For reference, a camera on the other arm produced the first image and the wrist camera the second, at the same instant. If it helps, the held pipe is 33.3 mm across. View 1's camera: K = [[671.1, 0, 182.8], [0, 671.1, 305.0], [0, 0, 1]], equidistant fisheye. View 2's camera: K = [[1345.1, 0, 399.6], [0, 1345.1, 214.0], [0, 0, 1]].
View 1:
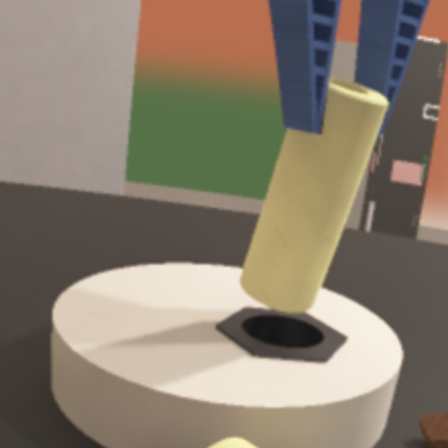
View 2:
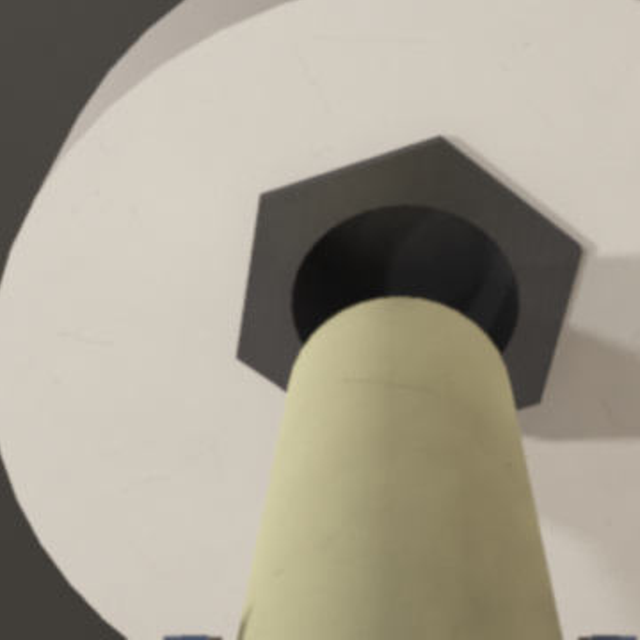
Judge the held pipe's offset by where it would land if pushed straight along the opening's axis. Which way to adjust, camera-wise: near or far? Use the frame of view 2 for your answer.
Near.

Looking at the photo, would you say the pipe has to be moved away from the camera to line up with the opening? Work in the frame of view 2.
No

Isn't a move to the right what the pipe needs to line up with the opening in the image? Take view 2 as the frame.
Yes

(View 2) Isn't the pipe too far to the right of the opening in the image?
No

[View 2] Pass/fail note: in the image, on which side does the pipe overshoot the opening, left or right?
Left

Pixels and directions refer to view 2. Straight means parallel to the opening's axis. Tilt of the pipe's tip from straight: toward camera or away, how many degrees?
Away, 13°

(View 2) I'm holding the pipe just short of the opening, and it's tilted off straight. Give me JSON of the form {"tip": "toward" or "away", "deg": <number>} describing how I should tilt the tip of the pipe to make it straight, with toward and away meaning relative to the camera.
{"tip": "toward", "deg": 13}
